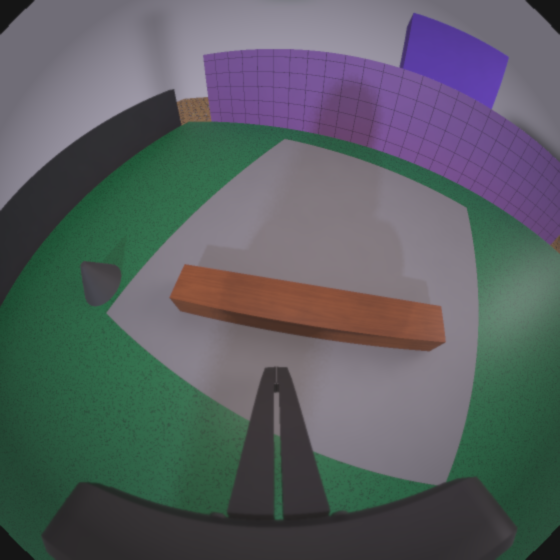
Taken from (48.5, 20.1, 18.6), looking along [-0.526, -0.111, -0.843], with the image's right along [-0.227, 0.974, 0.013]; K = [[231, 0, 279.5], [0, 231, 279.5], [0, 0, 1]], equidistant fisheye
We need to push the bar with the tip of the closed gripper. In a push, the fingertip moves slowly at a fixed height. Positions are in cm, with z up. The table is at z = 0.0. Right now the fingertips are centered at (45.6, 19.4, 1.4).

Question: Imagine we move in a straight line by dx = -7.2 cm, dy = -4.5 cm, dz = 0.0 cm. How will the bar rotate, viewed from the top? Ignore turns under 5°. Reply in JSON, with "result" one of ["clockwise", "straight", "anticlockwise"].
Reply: {"result": "clockwise"}
